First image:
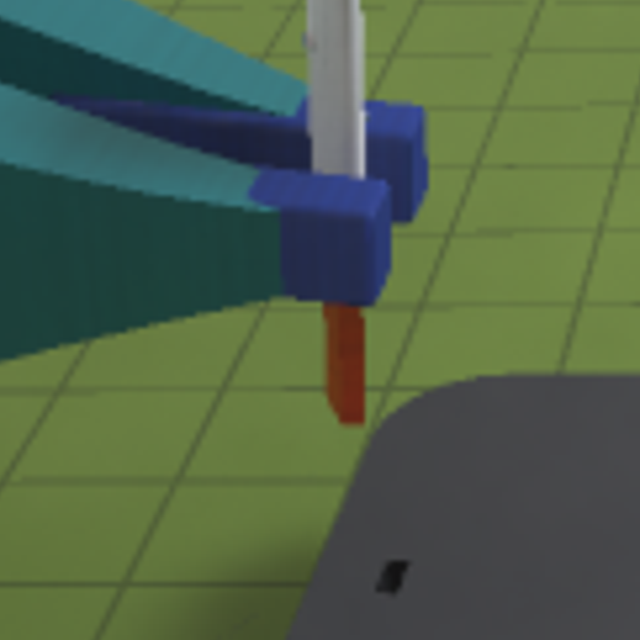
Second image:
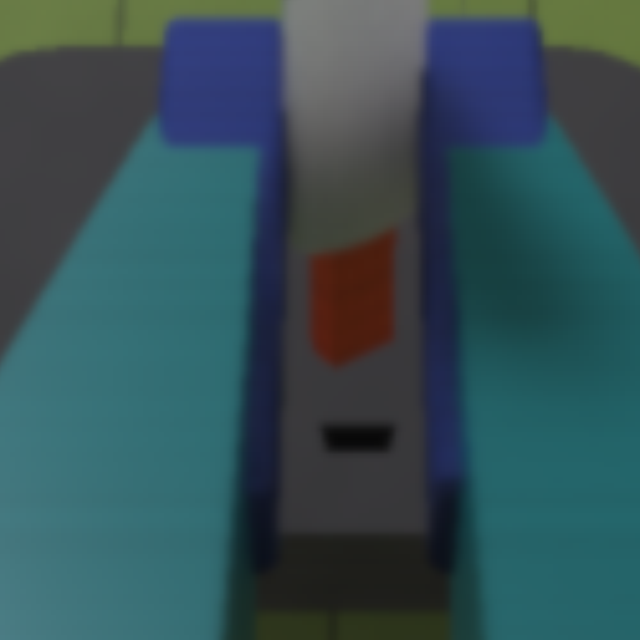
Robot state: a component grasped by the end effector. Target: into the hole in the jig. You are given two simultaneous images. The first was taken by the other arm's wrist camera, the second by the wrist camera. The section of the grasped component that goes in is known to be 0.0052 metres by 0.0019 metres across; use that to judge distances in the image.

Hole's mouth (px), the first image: (392, 576)
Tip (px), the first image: (345, 411)
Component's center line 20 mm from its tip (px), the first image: (339, 197)
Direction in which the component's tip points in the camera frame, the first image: [-0.08, 0.84, 0.54]
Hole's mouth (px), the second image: (357, 437)
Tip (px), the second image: (355, 345)
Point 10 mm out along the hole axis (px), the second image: (357, 371)
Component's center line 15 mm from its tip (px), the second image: (355, 190)
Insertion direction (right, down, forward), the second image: [0.00, 0.55, 0.84]
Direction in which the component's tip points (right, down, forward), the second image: [0.00, 0.65, 0.76]
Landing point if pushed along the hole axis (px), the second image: (355, 459)
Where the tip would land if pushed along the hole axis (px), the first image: (373, 575)
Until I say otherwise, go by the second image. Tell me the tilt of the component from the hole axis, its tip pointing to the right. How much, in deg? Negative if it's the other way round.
0
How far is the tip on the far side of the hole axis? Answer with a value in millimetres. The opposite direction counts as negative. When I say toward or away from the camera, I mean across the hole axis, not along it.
-1.7
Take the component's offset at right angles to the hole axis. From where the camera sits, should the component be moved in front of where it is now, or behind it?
behind
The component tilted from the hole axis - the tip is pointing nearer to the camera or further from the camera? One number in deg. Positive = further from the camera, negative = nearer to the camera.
-7
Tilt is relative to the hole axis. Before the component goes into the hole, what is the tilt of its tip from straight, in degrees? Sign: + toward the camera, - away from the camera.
+7°
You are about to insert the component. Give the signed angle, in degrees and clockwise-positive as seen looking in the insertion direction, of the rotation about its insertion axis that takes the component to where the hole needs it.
+31°
